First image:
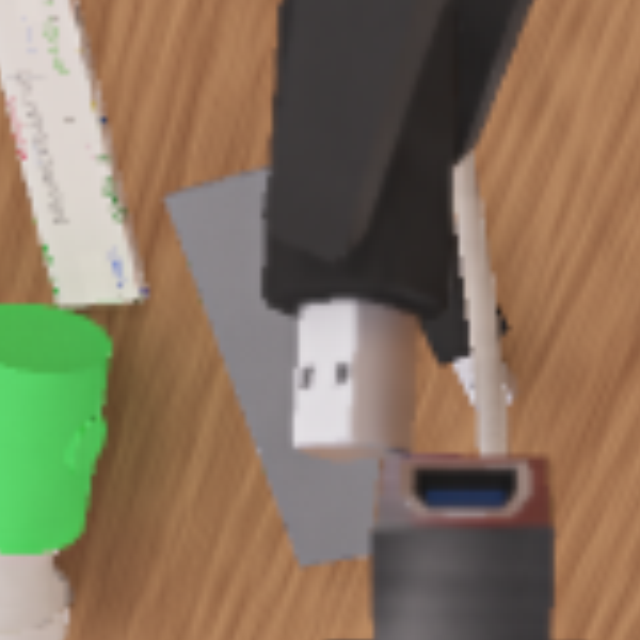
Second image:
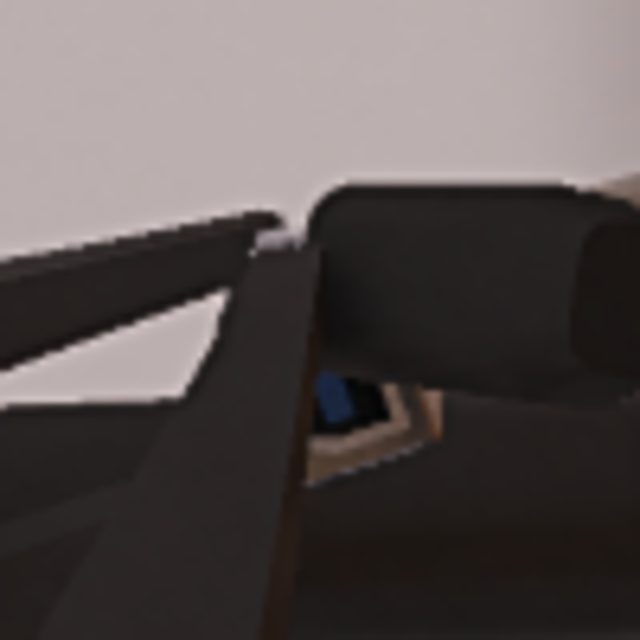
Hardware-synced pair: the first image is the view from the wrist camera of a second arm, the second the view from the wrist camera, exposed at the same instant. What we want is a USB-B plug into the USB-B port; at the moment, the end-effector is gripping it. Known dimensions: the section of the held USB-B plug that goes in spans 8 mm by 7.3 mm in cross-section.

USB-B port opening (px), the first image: (464, 488)
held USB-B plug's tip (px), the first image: (347, 452)
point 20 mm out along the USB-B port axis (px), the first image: (468, 258)
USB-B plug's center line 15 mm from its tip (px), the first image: (356, 274)
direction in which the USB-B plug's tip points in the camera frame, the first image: [-0.03, 0.98, -0.20]
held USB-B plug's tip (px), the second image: (290, 278)
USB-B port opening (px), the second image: (327, 385)
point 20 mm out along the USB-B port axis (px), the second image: (312, 465)
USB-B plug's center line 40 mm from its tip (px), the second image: (592, 297)
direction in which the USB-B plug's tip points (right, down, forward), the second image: [-0.58, 0.11, 0.81]
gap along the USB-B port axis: 3 mm
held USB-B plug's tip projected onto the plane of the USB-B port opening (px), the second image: (292, 270)
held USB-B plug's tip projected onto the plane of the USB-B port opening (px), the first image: (347, 484)

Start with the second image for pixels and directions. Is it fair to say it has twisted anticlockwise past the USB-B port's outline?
No

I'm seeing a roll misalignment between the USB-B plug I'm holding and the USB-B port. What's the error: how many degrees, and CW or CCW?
34° CW

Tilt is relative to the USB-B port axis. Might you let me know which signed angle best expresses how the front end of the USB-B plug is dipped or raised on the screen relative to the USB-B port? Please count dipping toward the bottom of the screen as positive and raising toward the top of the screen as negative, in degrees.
+9°

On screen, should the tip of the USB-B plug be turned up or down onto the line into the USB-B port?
up

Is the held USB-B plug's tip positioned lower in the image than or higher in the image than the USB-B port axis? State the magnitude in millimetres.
higher, 9 mm

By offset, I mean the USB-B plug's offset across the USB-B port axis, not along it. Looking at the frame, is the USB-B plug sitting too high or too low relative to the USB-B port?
Too high

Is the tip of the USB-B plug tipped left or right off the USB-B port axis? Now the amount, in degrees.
left, 33°

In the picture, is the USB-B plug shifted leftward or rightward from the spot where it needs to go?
It's shifted leftward.

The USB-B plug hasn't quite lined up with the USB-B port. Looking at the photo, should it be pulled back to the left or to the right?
It should be pulled back to the right.
